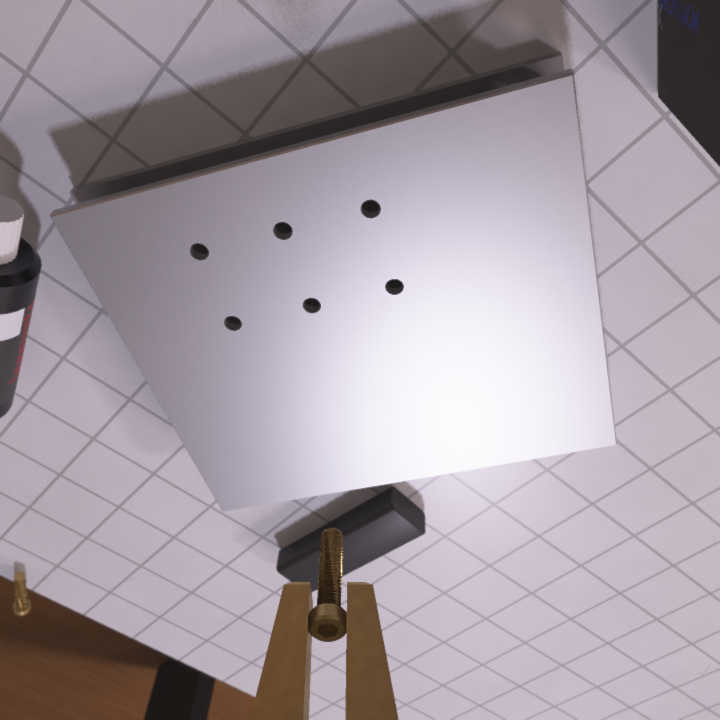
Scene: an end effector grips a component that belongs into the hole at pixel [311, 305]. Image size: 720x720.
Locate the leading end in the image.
(332, 535)

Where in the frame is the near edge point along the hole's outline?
(312, 297)

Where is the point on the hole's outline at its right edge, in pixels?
(321, 306)

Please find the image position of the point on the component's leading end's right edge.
(343, 537)

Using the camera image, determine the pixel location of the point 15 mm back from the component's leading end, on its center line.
(329, 601)

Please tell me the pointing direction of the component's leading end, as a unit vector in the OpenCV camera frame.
[0.00, -0.50, 0.86]

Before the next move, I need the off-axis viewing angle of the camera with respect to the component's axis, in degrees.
44

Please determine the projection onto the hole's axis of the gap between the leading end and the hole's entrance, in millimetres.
62

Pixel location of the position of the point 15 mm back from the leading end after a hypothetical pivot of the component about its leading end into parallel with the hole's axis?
(325, 607)

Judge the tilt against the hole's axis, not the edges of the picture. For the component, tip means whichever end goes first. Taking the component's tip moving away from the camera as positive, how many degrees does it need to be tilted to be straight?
-7°

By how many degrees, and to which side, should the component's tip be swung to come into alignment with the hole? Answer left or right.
2 degrees, right

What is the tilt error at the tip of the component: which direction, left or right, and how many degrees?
Left, 2°

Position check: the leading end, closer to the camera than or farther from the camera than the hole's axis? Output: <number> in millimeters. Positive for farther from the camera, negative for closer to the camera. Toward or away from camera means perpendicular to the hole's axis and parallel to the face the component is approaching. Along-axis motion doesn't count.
+8

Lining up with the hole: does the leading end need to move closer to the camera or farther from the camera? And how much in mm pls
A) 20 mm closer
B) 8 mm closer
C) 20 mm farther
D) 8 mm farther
B

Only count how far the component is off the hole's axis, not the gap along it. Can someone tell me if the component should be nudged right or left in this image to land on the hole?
It should be nudged left.
